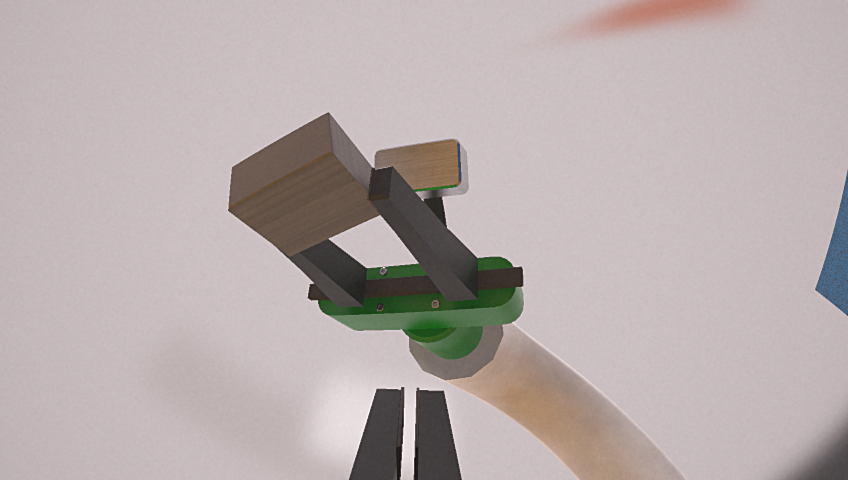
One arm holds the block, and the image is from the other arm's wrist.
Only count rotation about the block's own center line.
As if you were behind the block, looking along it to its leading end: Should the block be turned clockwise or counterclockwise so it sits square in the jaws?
Counterclockwise
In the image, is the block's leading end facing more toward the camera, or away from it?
Toward
